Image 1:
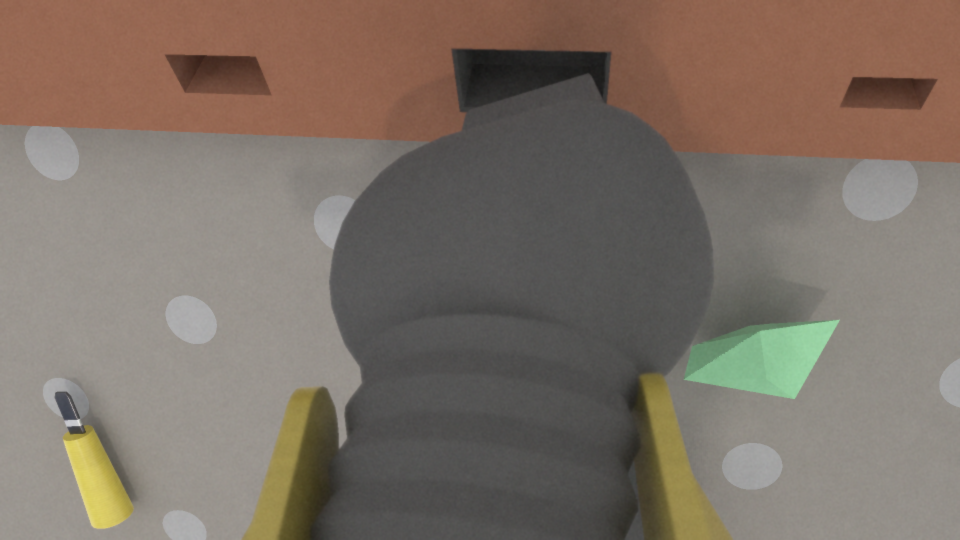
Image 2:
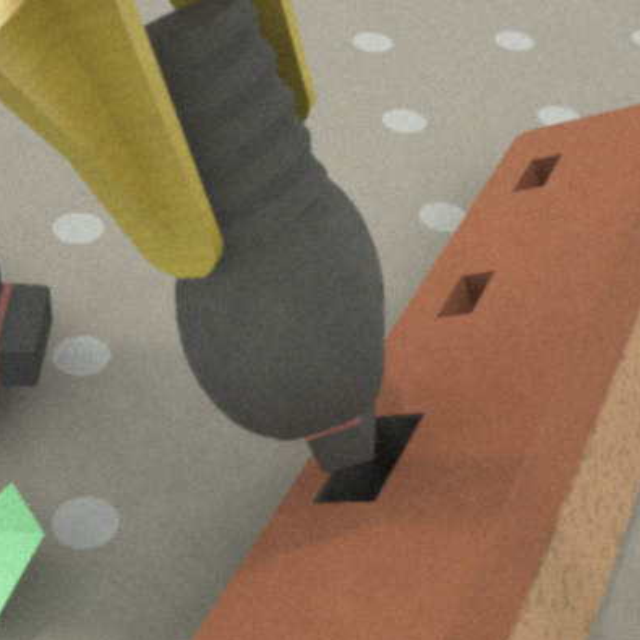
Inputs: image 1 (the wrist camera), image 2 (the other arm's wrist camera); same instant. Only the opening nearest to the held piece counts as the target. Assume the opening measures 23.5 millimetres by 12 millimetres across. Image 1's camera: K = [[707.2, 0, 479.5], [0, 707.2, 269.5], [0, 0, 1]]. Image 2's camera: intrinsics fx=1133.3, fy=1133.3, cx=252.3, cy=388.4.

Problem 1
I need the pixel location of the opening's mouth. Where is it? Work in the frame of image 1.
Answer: (530, 83)
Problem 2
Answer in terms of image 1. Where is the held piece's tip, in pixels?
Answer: (539, 113)
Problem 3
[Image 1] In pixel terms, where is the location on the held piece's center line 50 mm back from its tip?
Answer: (490, 409)
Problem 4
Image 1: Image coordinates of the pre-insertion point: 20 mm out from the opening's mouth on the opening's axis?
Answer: (518, 175)
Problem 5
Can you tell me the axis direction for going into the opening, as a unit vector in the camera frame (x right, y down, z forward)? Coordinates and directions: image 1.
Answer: [0.13, -0.82, 0.56]
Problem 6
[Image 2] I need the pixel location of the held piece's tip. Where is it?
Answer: (351, 435)
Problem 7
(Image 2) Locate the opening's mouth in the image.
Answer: (370, 457)
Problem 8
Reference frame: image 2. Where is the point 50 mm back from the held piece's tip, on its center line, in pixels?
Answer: (233, 189)
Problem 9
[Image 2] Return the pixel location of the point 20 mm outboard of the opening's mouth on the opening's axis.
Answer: (326, 369)
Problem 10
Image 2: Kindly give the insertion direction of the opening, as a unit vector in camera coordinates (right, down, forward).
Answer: [0.43, 0.79, 0.44]
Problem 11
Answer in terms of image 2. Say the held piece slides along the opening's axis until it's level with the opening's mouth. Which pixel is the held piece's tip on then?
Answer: (365, 463)
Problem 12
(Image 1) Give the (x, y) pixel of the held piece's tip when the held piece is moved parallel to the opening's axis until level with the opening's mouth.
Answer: (542, 84)
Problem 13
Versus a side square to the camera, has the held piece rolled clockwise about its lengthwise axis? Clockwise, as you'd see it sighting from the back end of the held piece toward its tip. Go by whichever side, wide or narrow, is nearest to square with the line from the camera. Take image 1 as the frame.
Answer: No
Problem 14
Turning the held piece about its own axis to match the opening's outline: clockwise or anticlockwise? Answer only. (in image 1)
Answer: Clockwise
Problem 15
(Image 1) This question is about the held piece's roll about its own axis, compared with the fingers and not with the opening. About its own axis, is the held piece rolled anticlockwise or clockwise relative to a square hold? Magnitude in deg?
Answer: Anticlockwise, 25°
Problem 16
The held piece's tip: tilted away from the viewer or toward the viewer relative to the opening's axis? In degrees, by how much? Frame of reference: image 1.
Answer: 0°
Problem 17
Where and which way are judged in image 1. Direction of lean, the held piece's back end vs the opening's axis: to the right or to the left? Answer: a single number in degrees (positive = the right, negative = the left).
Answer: -2
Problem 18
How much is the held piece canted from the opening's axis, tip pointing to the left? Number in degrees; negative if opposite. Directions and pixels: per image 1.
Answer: -2
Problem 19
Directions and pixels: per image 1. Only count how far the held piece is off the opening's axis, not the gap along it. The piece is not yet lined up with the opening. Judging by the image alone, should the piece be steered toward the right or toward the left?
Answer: Toward the left
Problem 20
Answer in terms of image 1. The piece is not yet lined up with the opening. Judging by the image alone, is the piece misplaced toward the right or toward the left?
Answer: Toward the right
